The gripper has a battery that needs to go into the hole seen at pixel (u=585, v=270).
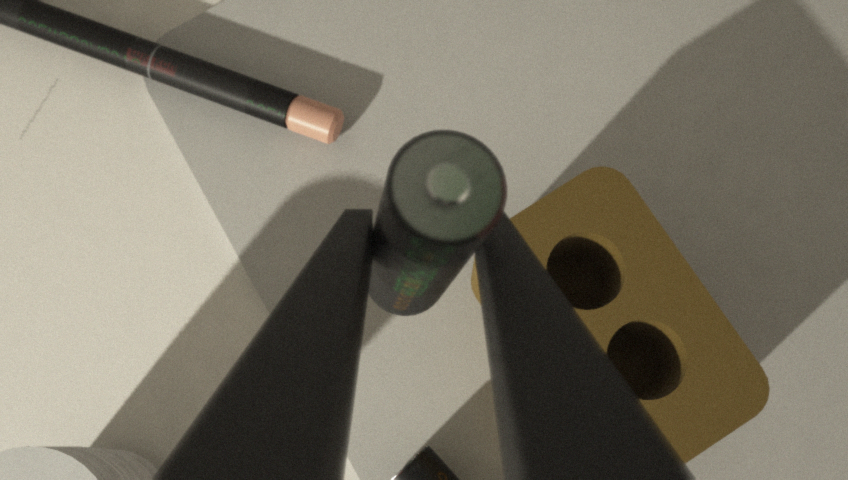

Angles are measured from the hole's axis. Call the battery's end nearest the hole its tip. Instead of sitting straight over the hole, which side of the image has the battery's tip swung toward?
Left
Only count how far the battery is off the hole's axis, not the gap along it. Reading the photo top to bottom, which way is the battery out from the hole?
Toward the bottom
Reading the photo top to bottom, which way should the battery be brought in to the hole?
Toward the top
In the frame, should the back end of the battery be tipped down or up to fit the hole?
down
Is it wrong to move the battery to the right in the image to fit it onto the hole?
No
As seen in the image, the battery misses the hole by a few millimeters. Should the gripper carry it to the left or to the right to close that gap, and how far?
To the right, 35.5 mm
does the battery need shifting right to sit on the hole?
yes
